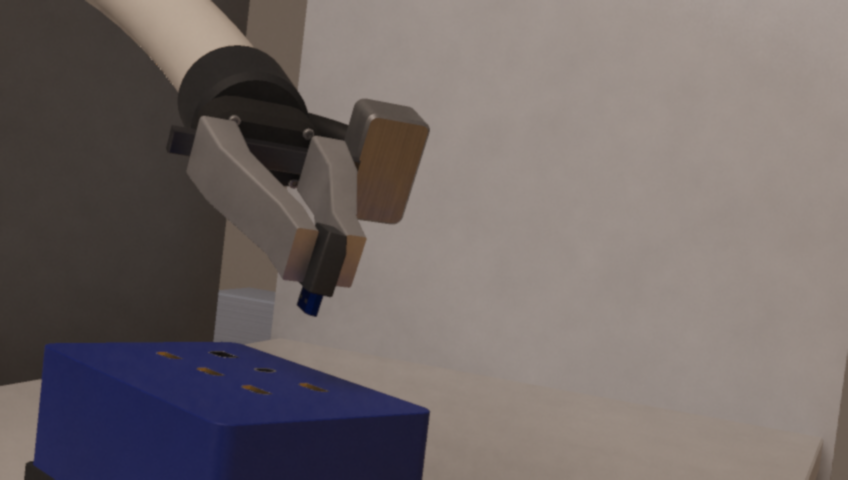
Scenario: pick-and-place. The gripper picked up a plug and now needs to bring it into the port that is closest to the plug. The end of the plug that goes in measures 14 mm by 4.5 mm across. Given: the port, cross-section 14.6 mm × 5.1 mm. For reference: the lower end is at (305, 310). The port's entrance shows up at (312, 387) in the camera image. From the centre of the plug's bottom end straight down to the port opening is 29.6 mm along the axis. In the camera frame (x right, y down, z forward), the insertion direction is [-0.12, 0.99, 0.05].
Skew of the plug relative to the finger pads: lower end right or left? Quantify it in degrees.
6 degrees left
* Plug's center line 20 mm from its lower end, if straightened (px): (311, 257)
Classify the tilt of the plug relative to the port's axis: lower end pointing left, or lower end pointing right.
Left
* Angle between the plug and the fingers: 77 degrees
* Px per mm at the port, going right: 2.6
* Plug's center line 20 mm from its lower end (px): (321, 260)
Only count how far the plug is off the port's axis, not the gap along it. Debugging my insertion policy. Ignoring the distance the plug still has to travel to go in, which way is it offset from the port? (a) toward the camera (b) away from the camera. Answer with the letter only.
a
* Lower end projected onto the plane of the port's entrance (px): (296, 388)
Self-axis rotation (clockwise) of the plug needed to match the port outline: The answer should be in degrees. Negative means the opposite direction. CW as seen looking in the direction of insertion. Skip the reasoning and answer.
-16
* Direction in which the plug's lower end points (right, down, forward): [-0.31, 0.94, 0.12]
